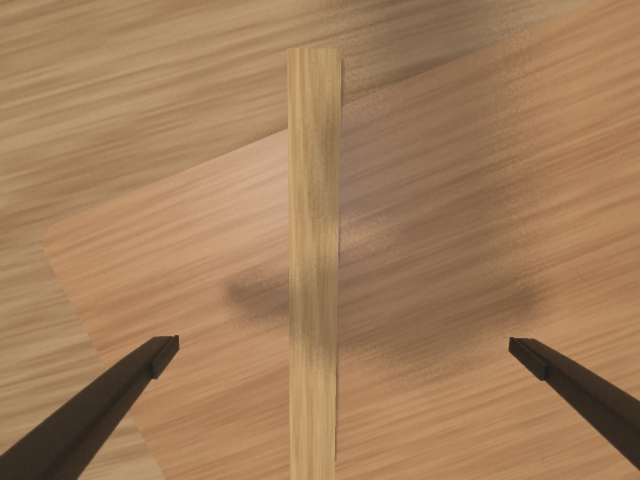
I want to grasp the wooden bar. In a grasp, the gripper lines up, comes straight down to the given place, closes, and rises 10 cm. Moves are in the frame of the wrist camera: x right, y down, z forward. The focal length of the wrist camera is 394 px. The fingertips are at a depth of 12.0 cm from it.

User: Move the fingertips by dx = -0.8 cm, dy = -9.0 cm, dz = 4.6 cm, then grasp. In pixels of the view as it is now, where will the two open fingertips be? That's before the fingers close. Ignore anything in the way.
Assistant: (199, 97) and (437, 101)

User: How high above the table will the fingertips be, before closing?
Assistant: 0.6 cm

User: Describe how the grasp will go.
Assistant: It's held firmly, and lifts cleanly.
